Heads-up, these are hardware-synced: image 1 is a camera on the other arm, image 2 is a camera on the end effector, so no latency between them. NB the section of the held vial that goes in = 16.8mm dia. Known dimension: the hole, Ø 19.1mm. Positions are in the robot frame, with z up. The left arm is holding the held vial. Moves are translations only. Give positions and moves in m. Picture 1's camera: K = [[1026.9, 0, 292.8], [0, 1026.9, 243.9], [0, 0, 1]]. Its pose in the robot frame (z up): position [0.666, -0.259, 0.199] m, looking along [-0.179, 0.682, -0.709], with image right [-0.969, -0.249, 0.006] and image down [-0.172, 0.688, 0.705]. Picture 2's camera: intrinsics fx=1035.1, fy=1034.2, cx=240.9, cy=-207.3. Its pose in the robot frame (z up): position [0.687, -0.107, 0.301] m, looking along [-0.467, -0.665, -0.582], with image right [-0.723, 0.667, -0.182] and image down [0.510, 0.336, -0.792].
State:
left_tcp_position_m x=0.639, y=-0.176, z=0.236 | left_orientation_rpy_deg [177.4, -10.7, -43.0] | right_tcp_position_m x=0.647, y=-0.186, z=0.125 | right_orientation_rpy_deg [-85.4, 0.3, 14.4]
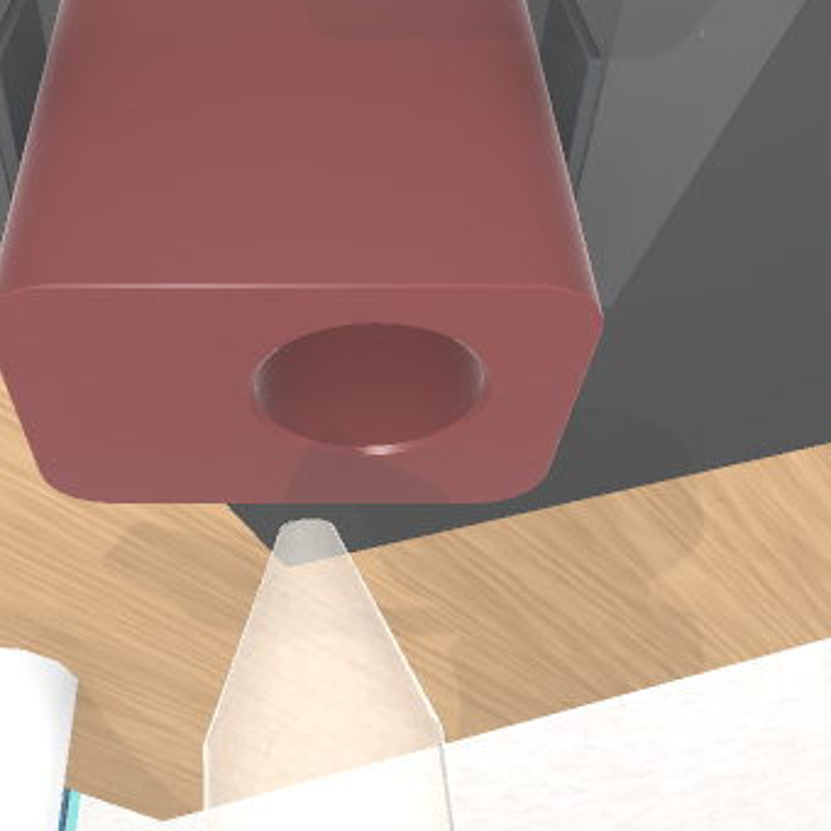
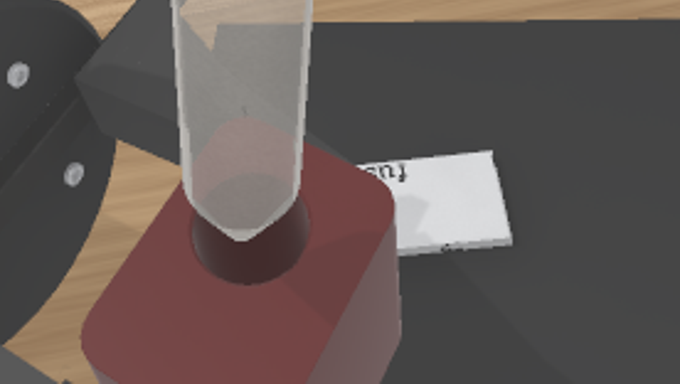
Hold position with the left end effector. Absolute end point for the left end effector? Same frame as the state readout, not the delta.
x=0.639, y=-0.176, z=0.236

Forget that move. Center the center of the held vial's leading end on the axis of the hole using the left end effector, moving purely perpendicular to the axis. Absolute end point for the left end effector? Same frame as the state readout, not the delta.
x=0.635, y=-0.180, z=0.236
